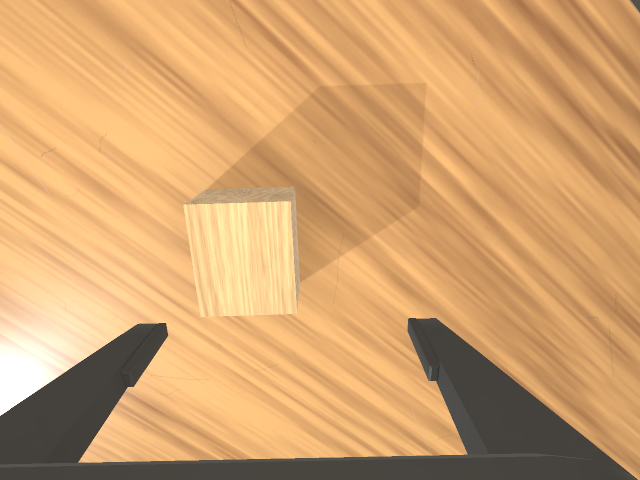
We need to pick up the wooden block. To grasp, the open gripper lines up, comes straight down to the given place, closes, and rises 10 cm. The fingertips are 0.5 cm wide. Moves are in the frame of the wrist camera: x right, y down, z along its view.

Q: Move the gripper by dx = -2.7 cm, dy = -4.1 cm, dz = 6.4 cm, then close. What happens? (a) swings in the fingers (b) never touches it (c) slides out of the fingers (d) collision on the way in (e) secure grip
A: e

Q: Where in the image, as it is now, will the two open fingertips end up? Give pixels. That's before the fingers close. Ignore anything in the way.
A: (168, 212) and (321, 209)

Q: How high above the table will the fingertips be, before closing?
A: 1.1 cm

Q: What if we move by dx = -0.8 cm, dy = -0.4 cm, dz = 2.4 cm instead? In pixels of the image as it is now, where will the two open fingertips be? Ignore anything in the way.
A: (174, 302) and (372, 299)

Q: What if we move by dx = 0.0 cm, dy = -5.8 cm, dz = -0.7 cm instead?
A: (158, 137) and (412, 132)

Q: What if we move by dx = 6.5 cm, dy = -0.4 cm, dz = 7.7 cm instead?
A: (353, 285) and (496, 283)

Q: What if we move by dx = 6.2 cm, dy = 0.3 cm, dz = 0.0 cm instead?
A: (364, 337) and (603, 332)
